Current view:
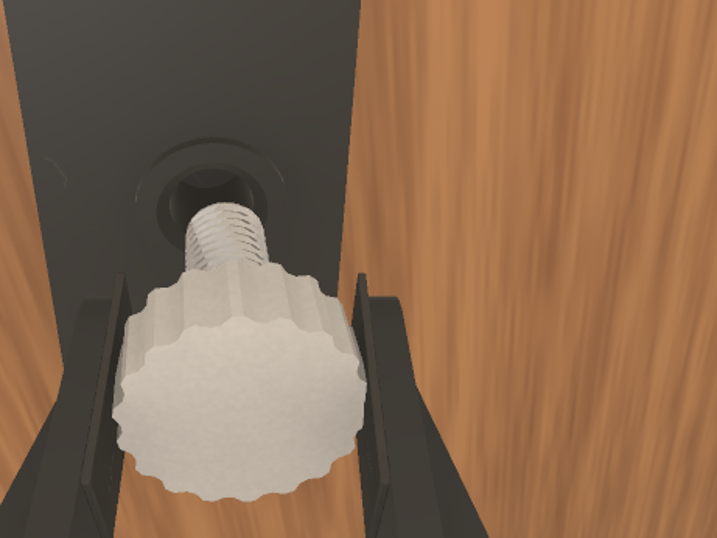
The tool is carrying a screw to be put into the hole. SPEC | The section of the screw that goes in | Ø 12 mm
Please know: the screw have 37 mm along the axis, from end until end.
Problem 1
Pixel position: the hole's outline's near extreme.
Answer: x=208, y=175

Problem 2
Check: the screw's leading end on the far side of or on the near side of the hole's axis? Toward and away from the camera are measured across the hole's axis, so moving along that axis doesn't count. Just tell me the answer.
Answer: far side

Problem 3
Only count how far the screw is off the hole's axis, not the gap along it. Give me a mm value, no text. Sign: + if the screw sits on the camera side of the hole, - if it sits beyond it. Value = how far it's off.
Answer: -1.6

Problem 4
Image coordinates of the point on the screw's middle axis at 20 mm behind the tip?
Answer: x=233, y=318

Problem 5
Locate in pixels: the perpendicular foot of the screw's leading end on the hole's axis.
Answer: x=214, y=226

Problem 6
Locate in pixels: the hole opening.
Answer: x=212, y=212

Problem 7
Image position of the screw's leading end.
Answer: x=224, y=234

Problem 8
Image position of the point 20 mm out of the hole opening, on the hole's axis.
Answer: x=221, y=290

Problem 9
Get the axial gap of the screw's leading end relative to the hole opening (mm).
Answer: 4.1

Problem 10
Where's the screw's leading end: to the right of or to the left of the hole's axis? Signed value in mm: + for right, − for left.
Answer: 1.4

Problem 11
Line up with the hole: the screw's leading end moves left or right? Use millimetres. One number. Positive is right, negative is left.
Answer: -1.4

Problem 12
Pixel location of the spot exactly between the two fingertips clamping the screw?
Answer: x=242, y=311

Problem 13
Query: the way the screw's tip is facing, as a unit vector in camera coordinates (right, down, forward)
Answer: [-0.10, -0.53, 0.84]

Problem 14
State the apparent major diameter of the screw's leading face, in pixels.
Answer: 76

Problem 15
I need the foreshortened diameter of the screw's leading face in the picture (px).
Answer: 63

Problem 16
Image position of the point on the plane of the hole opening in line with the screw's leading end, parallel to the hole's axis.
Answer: x=222, y=219

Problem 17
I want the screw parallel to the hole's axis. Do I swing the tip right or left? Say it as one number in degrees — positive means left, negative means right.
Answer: 1
